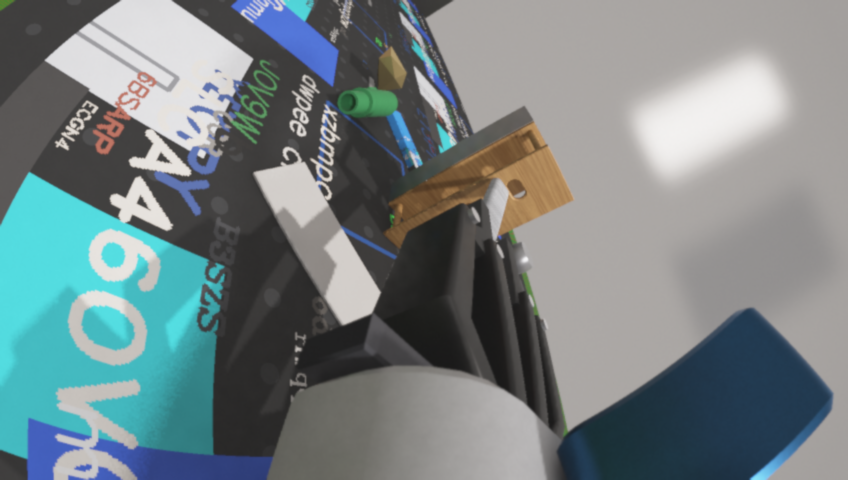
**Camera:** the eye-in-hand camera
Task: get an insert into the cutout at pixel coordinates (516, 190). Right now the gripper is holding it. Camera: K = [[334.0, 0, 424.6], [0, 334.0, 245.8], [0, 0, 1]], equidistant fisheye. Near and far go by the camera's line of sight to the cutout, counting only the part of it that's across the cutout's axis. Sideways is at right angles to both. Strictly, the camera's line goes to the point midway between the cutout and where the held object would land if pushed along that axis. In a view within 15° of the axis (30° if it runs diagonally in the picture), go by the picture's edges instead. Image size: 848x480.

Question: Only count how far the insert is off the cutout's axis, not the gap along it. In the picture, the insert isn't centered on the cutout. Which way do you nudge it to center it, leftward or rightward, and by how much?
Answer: Rightward, 9.2 mm

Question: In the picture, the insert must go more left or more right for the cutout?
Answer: More right

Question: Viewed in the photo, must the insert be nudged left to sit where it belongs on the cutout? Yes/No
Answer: No

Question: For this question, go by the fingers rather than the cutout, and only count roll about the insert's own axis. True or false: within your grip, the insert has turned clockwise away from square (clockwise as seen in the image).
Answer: False

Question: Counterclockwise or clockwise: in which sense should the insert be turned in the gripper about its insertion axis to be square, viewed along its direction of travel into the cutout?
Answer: Clockwise

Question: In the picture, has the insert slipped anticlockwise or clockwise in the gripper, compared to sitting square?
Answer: anticlockwise

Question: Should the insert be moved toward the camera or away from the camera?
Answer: away from the camera

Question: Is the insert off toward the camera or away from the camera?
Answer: toward the camera

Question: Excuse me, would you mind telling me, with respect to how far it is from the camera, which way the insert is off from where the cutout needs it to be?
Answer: Too near the camera

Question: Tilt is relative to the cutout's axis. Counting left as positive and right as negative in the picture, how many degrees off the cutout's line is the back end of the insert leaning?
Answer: 10°

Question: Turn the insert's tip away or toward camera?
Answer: toward

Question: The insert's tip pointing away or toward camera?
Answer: away

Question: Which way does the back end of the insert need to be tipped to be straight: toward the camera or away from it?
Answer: The back end needs to be tipped away from the camera.

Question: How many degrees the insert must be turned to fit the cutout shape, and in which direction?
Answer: 6° clockwise
